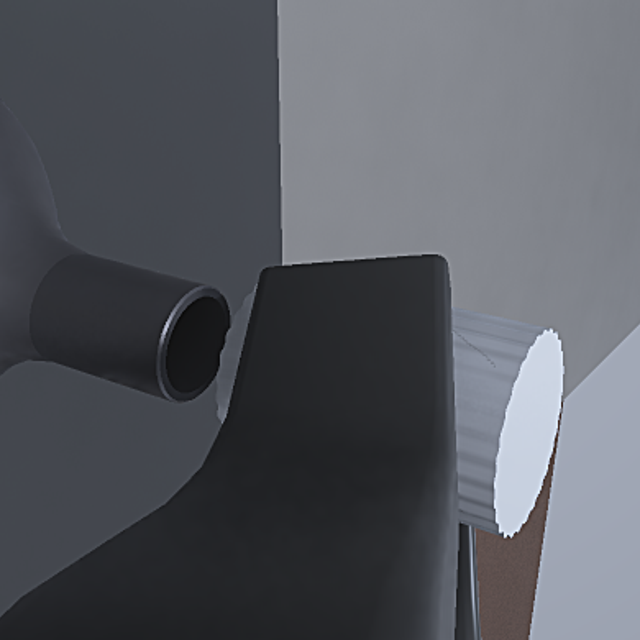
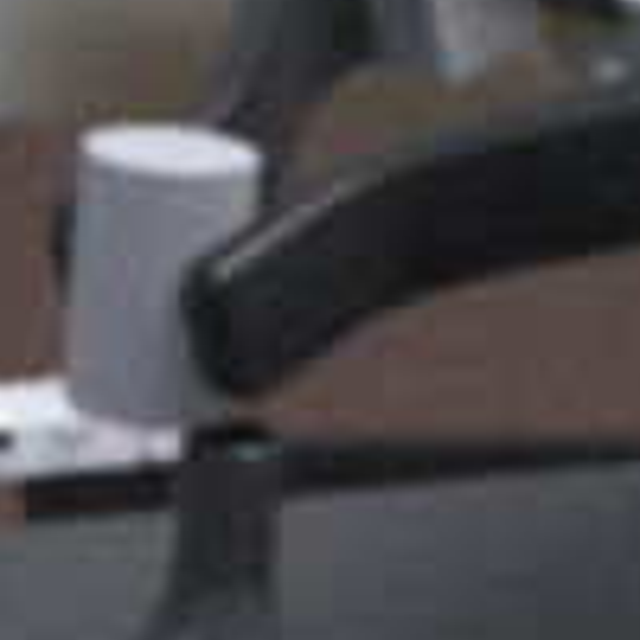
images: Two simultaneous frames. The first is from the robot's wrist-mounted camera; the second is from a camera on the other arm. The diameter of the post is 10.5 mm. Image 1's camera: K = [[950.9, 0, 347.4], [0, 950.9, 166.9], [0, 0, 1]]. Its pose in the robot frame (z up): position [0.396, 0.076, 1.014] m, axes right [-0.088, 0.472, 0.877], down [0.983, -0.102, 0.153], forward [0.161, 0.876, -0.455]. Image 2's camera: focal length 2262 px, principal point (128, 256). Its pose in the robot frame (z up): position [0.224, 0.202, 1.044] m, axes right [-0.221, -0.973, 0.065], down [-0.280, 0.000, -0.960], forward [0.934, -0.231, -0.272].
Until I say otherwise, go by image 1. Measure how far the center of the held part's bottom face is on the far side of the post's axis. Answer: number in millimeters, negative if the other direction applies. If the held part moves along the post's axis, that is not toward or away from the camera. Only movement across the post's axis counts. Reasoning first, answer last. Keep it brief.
Image 1: leading end at (270, 358), post at (197, 344)
Image 2: leading end at (147, 400), post at (234, 433)
Let g be the gap along the axis, d the offset away from image 1's camera, and s the offset downward in image 1
s ≈ -0.6 mm
In image 1 it looks 6.9 mm out along the axis: 0.84 g + 0.55 d = 6.9
In image 2 it looks -8.8 mm across the axis (right is positive): -0.99 d + 0.13 s = -8.8
Solving: g = 2.4 mm, d = 8.8 mm
So: 8.8

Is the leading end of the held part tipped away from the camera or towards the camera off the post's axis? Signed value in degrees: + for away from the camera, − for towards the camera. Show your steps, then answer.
Leading end at (270, 358)
20 mm back along its center line: (467, 413)
If it were straight, that would be at (468, 416)
The difference has a component of 1.6 px towards the camera
At about 3.52 px/mm, that's 1.6 / 3.52 = 0.5 mm
Its tail end leans asin(0.5 / 20) = 1° that way, so its leading end points away from the camera
So: 1
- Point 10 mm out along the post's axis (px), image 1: (294, 373)
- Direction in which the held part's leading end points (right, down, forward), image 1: [-0.87, -0.14, 0.47]
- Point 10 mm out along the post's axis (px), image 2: (242, 337)
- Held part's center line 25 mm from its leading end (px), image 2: (170, 155)
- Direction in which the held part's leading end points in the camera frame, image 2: [-0.08, 0.95, 0.29]
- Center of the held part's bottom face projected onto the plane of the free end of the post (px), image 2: (145, 423)
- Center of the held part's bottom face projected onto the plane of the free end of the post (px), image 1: (248, 352)
